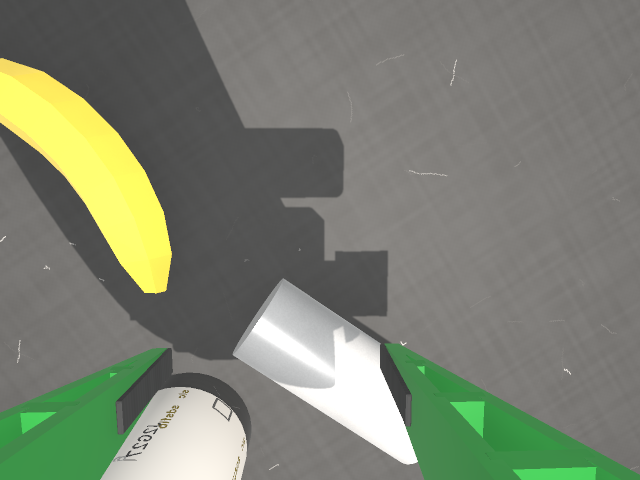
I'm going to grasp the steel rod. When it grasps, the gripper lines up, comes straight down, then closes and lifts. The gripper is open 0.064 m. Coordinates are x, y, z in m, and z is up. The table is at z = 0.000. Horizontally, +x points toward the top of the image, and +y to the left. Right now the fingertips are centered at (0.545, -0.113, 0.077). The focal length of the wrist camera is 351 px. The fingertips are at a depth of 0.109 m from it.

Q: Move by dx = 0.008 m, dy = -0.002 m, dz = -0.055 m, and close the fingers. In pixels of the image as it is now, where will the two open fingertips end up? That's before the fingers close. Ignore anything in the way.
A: (222, 290) and (361, 288)

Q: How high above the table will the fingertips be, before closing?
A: 0.023 m

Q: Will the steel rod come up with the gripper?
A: No.

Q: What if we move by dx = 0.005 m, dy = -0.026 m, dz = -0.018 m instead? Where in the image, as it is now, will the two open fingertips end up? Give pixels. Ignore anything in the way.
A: (263, 323) and (439, 320)

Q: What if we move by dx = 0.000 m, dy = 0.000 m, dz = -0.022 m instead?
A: (195, 333) and (368, 330)

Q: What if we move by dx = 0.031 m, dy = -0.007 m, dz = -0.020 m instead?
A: (210, 250) and (389, 248)

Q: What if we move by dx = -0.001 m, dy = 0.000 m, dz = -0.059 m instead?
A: (220, 305) and (354, 303)
